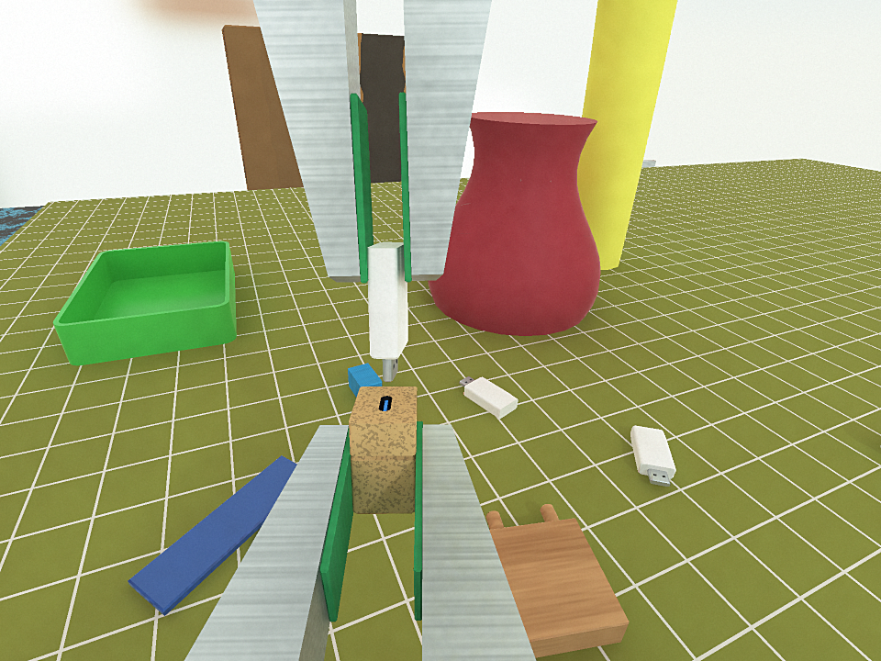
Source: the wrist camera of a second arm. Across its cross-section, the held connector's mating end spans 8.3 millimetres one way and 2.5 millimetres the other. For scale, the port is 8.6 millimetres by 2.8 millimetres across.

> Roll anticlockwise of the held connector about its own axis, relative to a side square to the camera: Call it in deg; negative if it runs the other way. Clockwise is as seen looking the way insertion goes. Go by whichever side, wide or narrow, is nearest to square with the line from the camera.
-13

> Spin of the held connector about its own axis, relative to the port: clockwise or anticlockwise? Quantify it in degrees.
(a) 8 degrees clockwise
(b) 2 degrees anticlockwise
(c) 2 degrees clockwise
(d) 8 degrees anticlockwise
a

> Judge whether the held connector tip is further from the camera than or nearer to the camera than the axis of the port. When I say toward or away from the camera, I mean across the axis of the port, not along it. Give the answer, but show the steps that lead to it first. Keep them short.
Tip at [390, 376], port at [385, 403]
Gap along the axis ≈ 4.6 mm
Pushed straight in, it lands at [390, 393]
Its miss has a component of 9.8 px further from the camera
Scale that way ≈ 1.69 px/mm
Offset = 9.8 / 1.69 = 5.8 mm
Answer: Further
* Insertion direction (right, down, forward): [-0.01, 0.96, 0.26]
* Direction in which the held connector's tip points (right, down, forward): [-0.01, 0.96, 0.26]
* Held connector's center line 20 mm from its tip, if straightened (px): [389, 297]
